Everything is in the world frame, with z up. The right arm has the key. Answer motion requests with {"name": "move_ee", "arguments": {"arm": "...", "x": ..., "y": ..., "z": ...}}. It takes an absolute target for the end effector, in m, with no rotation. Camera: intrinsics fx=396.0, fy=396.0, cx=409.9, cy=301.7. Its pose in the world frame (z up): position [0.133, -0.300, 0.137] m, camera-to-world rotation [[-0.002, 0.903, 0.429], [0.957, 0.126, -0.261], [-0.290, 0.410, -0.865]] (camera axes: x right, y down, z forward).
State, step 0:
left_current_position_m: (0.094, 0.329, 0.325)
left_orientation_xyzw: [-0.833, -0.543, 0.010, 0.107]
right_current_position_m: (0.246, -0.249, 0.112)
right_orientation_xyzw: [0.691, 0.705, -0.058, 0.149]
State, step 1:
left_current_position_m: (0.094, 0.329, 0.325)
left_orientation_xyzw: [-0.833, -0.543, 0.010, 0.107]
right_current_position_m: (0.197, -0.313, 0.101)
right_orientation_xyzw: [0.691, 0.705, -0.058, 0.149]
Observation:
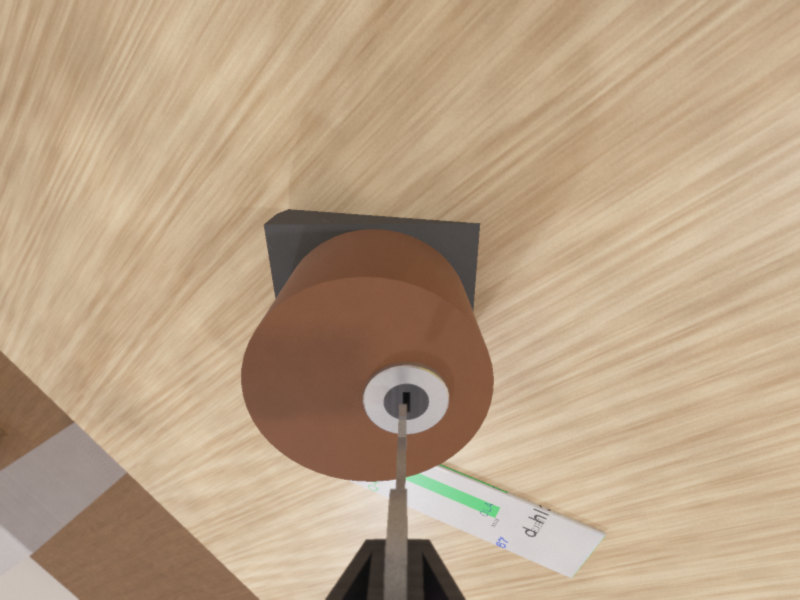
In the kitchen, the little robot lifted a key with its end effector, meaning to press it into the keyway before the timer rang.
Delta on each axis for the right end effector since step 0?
(-0.049, -0.064, -0.011)

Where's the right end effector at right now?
(0.197, -0.313, 0.101)

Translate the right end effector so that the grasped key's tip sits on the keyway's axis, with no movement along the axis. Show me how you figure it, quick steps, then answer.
Now at (0.197, -0.313, 0.101)
Move by (0.003, 0.001, 0.000)
x: 0.197 + 0.003 = 0.200
y: -0.313 + 0.001 = -0.312
z: 0.101 + 0.000 = 0.101
Answer: {"name": "move_ee", "arguments": {"arm": "right", "x": 0.200, "y": -0.312, "z": 0.101}}
